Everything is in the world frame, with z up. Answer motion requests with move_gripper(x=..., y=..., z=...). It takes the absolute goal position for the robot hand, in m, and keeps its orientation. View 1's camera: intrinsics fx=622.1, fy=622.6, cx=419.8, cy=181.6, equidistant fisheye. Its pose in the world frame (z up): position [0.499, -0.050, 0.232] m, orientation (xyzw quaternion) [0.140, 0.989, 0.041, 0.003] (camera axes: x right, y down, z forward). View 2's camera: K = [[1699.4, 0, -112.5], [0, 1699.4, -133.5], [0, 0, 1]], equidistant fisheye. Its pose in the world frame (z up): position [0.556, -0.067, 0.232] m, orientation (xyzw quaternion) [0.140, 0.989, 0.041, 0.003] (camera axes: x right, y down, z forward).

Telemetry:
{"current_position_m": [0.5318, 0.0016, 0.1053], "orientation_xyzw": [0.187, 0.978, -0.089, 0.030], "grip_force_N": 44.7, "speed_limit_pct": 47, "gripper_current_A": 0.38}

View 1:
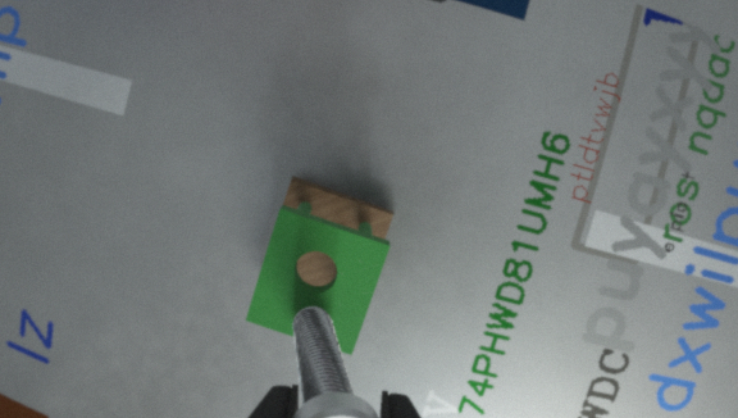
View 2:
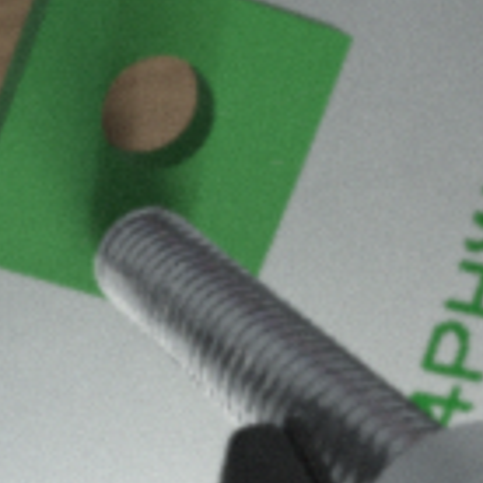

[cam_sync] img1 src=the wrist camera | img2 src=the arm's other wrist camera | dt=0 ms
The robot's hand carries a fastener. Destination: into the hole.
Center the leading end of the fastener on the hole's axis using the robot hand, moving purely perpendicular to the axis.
move_gripper(x=0.5260, y=-0.0129, z=0.1057)
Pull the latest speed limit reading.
47%
